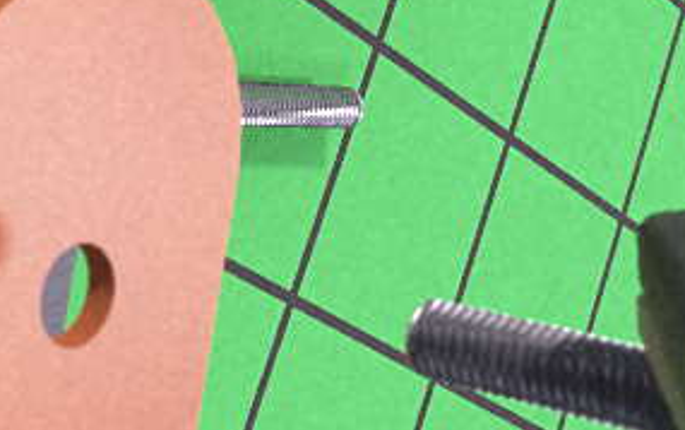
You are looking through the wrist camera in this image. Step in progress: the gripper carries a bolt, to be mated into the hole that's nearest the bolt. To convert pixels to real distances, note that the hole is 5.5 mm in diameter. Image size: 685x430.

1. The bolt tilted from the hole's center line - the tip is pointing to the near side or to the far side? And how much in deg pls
0°

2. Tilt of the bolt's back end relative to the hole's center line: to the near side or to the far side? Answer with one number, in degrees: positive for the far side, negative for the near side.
0

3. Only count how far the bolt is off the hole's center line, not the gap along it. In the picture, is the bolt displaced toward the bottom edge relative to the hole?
No

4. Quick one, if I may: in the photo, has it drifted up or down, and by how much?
Up, 2.3 mm

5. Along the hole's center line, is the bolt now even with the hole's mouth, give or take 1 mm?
no

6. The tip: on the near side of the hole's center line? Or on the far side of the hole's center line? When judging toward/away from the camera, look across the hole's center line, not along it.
far side

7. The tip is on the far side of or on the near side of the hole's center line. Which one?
far side

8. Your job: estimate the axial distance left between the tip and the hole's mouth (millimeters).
16.9 mm

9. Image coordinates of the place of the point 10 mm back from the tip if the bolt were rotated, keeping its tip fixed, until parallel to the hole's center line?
[597, 379]

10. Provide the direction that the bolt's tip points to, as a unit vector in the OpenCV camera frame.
[-0.75, -0.06, 0.65]

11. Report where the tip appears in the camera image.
[426, 336]

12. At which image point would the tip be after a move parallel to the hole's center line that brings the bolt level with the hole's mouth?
[177, 275]

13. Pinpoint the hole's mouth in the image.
[78, 295]

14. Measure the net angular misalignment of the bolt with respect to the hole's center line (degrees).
0°
